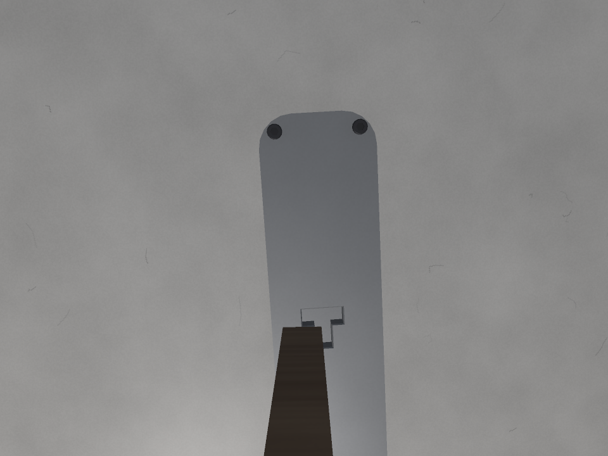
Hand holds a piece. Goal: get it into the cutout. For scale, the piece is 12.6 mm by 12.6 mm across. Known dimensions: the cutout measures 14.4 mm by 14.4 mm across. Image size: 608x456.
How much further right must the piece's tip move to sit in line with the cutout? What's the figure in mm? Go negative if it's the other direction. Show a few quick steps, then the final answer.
Tip at [302, 344], cutout at [323, 328]
Gap along the axis ≈ 8.6 mm
Pushed straight in, it lands at [301, 334]
Its miss has a component of 22.2 px left
Scale that way ≈ 2.86 px/mm
Offset = 22.2 / 2.86 = 7.8 mm
So: 7.8

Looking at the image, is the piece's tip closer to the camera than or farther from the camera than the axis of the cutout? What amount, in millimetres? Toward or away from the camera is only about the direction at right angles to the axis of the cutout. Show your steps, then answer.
Tip at [302, 344], cutout at [323, 328]
Gap along the axis ≈ 8.6 mm
Pushed straight in, it lands at [301, 334]
Its miss has a component of 3.2 px farther from the camera
Scale that way ≈ 2.73 px/mm
Offset = 3.2 / 2.73 = 1.2 mm
So: farther, 1.2 mm

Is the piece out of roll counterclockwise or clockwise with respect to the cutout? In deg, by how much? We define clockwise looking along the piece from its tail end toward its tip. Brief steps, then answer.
Across its tip, its midline runs from [284, 344] to [320, 344]
Matched to the cutout, that would run from [284, 345] to [320, 343]
So it's rolled about 2° clockwise
So: clockwise, 2°

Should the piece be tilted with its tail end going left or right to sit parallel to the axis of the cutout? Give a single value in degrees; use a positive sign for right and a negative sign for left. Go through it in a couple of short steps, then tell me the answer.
Tip at [302, 344]
50 mm back along its center line: [300, 439]
If it were straight, that would be at [309, 439]
The difference has a component of 9.0 px left
At about 4.64 px/mm, that's 9.0 / 4.64 = 1.9 mm
Its tail end leans asin(1.9 / 50) = 2° that way, so its tip points right
So: 2

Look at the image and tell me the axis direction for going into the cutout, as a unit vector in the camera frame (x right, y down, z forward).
[-0.03, -0.14, 0.99]

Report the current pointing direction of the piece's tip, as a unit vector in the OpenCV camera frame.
[0.01, -0.15, 0.99]
